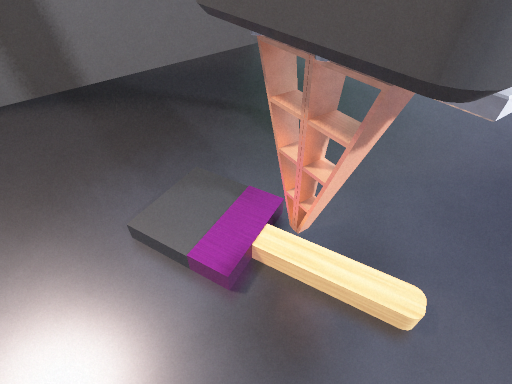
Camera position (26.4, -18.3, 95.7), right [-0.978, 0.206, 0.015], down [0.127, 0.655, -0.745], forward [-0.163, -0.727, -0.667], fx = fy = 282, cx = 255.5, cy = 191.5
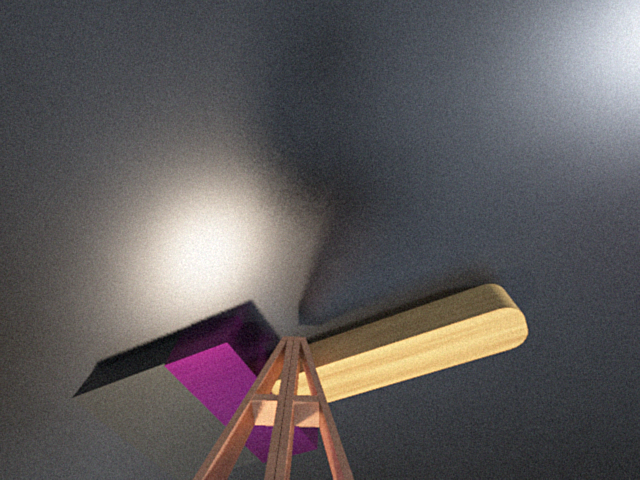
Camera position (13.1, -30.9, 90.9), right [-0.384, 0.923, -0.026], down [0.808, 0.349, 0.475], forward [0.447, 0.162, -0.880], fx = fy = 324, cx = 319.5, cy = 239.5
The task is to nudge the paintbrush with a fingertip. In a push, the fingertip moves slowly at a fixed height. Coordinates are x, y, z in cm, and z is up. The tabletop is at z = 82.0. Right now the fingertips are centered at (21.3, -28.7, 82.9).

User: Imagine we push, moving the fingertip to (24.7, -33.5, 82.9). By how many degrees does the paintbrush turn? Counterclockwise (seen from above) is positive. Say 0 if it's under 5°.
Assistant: 31
